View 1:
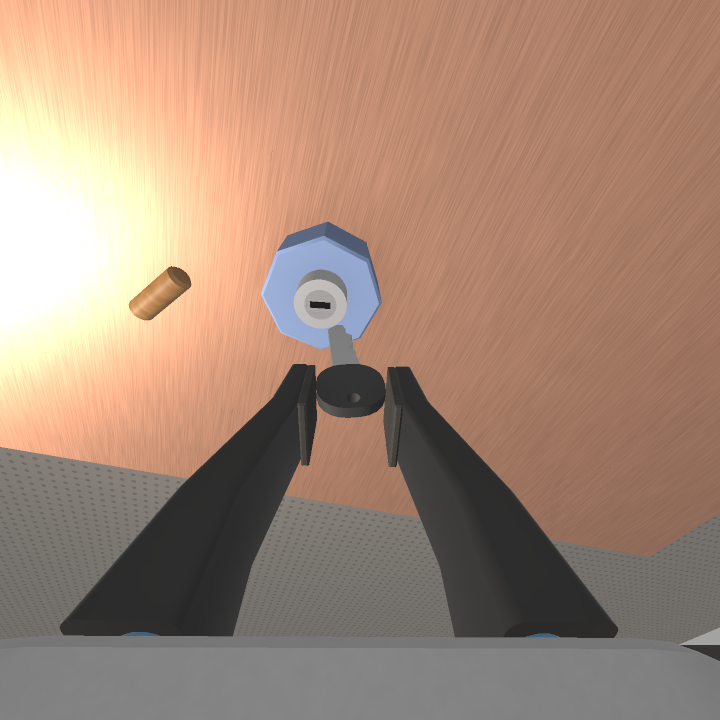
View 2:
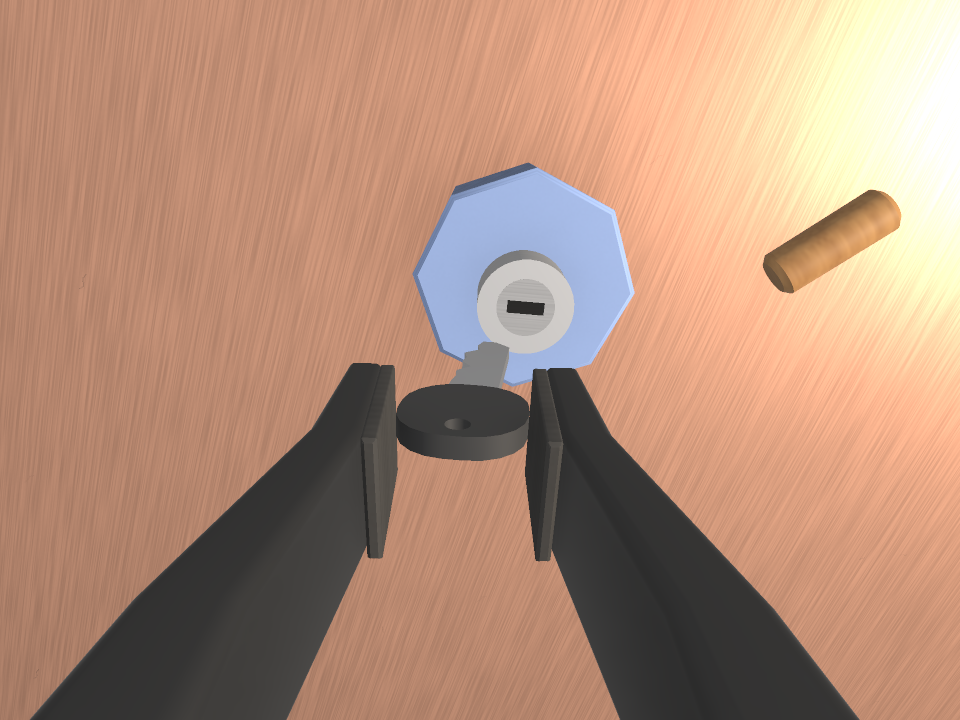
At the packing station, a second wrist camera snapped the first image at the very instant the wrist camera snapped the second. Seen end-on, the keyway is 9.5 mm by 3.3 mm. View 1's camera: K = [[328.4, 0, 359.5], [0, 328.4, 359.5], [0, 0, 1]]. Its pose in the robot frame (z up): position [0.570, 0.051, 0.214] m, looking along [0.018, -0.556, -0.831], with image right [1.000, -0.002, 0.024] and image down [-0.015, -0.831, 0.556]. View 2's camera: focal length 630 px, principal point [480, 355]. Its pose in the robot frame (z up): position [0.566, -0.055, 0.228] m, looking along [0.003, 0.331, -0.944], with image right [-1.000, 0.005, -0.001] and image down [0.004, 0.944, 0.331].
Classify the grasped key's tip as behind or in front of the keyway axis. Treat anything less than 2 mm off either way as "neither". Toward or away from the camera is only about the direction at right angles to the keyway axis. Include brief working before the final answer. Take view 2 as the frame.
View 2: tip at [489, 348], keyway at [525, 307]
View 1: tip at [339, 328], keyway at [320, 305]
Let g be the gap along the axis, d the offset away from view 2's camera, and s the offset to the right in view 2
s ≈ -9.7 mm
In view 2 it looks 6.4 mm out along the axis: 0.27 g + 0.96 d + 0.11 s = 6.4
In view 1 it looks 7.4 mm out along the axis: 0.42 g - 0.84 d + 0.34 s = 7.4
Solving: g = 26.3 mm, d = 0.4 mm
Final answer: neither
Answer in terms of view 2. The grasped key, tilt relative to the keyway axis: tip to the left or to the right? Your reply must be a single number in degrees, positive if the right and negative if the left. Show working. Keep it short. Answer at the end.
Tip at [489, 348]
30 mm back along its center line: [470, 400]
If it were straight, that would be at [491, 403]
The difference has a component of 20.4 px to the left
At about 5.81 px/mm, that's 20.4 / 5.81 = 3.5 mm
Its rear end leans asin(3.5 / 30) = 7° that way, so its tip points to the right
Final answer: 7
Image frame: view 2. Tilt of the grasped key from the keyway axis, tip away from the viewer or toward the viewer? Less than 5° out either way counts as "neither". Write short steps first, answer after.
Tip at [489, 348]
30 mm back along its center line: [470, 400]
If it were straight, that would be at [491, 403]
The difference has a component of 6.1 px toward the viewer
At about 5.36 px/mm, that's 6.1 / 5.36 = 1.1 mm
Its rear end leans asin(1.1 / 30) = 2° that way, so its tip points away from the viewer
Final answer: neither
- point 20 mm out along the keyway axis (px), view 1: [316, 325]
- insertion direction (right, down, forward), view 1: [-0.02, -0.56, 0.83]
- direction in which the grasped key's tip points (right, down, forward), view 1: [-0.14, -0.57, 0.81]
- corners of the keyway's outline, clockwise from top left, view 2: [507, 300], [544, 303], [543, 315], [506, 312]
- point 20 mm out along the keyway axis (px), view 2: [531, 330]
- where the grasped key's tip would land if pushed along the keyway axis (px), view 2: [488, 315]
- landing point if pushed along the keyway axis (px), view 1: [340, 301]
